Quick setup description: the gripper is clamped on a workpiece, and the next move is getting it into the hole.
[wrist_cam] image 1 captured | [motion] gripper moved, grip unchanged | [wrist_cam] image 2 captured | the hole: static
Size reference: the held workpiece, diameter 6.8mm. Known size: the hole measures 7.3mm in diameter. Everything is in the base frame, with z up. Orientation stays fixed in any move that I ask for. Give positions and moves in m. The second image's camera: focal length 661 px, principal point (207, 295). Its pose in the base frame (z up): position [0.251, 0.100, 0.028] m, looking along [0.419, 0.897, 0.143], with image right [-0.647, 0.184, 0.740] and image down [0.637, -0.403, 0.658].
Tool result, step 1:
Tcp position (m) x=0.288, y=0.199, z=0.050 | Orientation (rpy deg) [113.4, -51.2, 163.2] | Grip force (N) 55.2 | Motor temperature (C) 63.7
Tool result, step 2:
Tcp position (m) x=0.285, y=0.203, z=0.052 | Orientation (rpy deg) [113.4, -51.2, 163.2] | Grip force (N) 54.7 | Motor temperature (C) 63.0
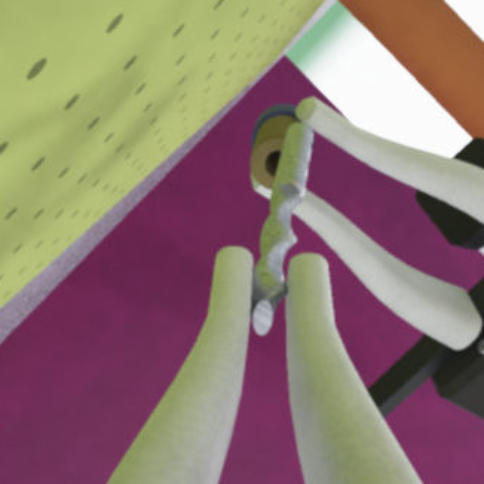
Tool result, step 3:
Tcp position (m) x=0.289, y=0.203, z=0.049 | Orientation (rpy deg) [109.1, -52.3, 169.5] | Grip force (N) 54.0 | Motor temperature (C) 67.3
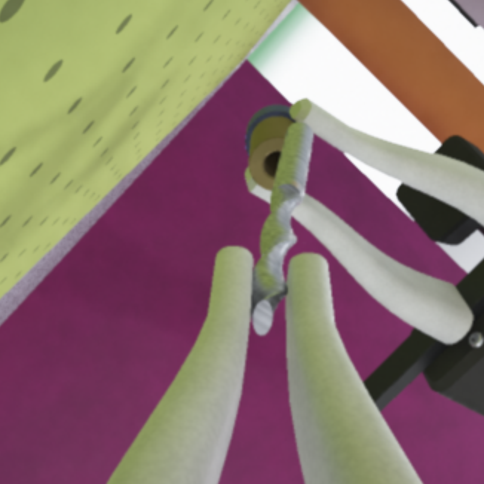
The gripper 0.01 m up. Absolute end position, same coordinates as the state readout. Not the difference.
x=0.289, y=0.203, z=0.059
